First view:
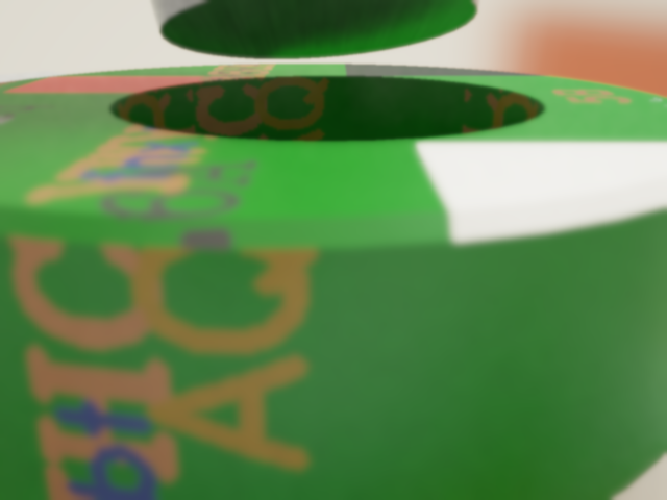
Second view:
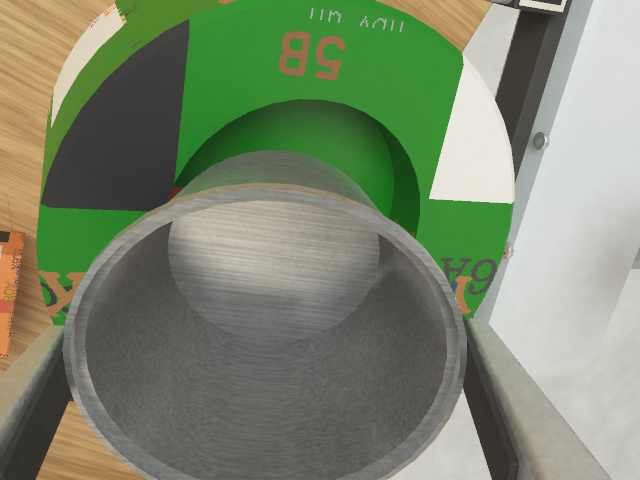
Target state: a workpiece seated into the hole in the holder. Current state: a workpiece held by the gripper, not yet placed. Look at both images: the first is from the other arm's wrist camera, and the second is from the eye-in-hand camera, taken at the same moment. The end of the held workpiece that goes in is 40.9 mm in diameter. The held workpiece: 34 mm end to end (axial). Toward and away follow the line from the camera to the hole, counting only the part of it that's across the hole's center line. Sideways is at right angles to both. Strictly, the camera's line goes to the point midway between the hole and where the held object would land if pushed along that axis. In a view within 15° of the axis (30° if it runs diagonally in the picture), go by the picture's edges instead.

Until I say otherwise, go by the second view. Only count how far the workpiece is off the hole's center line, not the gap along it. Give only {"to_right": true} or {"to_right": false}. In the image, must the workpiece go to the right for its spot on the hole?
{"to_right": true}

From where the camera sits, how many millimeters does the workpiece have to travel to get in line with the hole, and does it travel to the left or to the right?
6.2 mm, to the right

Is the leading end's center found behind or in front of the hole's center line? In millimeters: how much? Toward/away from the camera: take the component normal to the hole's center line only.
3.2 mm in front

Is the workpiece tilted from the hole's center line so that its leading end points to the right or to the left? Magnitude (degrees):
15 deg right
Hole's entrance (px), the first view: [327, 99]
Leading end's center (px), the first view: [319, 28]
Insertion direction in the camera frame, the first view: [0.00, 0.94, 0.34]
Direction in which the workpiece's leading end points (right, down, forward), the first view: [0.07, 0.99, 0.07]
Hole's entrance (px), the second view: [298, 230]
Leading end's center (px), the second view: [274, 253]
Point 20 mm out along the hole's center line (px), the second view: [330, 279]
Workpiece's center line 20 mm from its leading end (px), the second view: [270, 315]
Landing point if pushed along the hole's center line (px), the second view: [264, 234]
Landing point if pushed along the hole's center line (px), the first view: [319, 92]

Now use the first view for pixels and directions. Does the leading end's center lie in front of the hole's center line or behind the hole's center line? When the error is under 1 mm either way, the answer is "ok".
Behind

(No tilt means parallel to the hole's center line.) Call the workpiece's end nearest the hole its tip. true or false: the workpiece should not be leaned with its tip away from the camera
false
